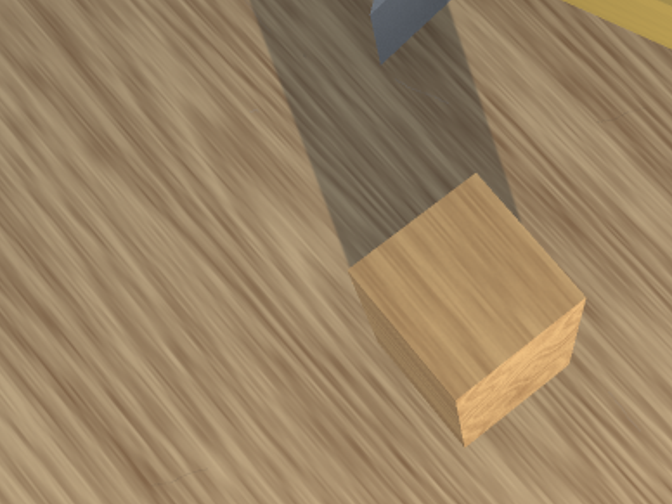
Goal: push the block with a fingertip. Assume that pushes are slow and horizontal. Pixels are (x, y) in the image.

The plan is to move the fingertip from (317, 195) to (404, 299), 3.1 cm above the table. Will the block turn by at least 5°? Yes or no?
Yes
